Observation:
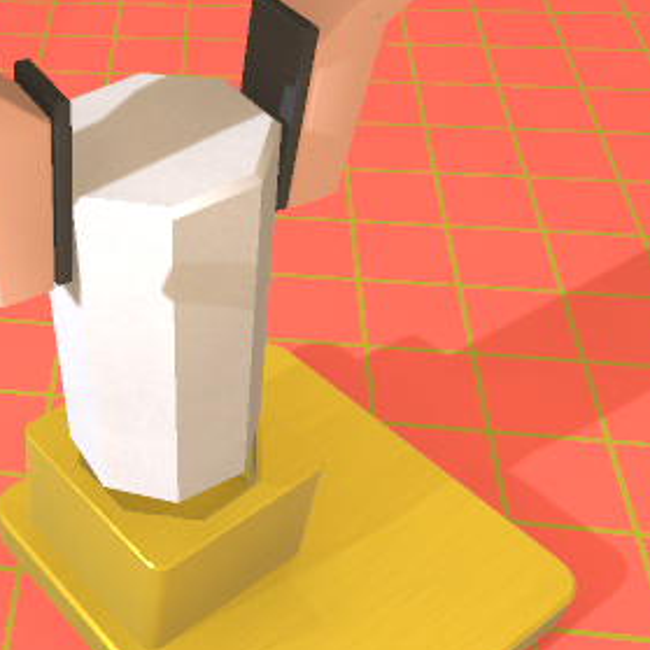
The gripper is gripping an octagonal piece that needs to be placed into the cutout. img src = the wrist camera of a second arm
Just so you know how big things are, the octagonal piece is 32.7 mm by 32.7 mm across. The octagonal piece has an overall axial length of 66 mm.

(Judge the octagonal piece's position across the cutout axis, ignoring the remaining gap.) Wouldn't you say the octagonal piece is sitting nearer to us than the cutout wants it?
Yes
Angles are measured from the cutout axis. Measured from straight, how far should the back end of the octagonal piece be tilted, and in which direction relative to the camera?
2°, away from the camera
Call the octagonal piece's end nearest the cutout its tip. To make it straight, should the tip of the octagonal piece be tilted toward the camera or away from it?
The tip should be tilted 2° toward the camera.
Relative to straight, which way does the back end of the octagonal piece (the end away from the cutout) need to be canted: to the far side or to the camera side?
Far side
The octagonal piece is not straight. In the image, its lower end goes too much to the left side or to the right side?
right
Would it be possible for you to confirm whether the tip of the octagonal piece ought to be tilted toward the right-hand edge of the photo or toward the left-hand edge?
It ought to be tilted toward the left-hand edge.
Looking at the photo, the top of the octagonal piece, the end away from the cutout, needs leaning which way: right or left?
right
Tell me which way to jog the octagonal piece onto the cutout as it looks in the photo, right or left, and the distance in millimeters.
Right, 1.5 millimeters
